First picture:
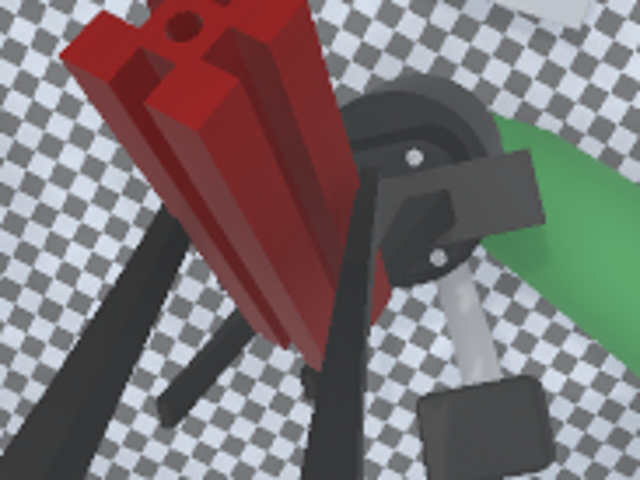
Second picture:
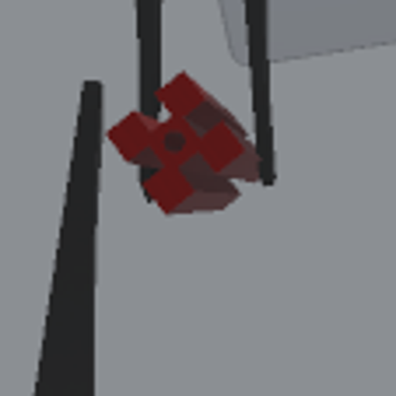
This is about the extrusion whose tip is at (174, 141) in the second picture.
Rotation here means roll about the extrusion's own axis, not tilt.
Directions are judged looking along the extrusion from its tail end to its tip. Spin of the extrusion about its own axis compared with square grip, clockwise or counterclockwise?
clockwise
